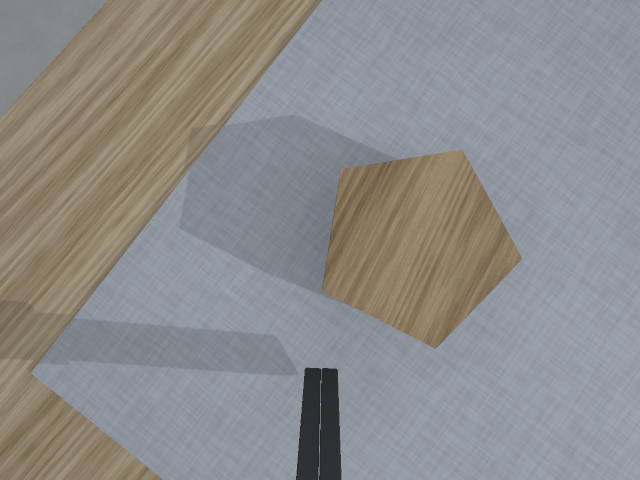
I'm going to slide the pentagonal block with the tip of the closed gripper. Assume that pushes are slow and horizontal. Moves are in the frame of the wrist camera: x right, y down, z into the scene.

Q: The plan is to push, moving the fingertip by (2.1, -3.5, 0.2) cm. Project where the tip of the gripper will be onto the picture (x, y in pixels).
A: (379, 282)

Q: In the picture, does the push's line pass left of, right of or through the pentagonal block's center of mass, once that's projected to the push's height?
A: Through it

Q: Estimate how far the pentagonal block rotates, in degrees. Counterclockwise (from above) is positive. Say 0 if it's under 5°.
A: 0
